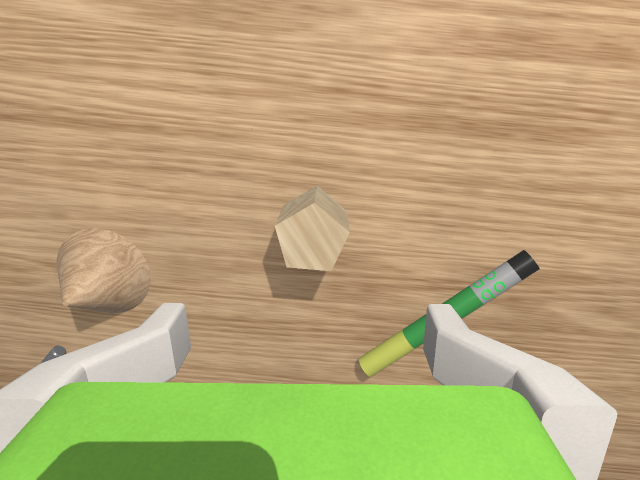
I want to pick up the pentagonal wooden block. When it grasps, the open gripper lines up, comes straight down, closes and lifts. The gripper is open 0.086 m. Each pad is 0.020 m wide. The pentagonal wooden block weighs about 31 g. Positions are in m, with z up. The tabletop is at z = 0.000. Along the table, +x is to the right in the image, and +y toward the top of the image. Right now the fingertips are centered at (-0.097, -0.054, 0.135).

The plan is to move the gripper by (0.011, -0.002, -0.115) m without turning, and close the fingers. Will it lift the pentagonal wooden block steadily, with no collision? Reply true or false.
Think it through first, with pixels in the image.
Open fingertips: (266, 229) and (403, 228)
Their height above the table: 0.021 m
Way in: clear.
The fingers overlap it by 0.022 m from their tips.
Width at the pads: 0.040 m
Once gripped, the pads press on it head-on.
Weight: about 31 g
Center of mass: (312, 228), 0.001 m horizontally from the middle of where it's gripped
The pads can hold that.
Answer: true
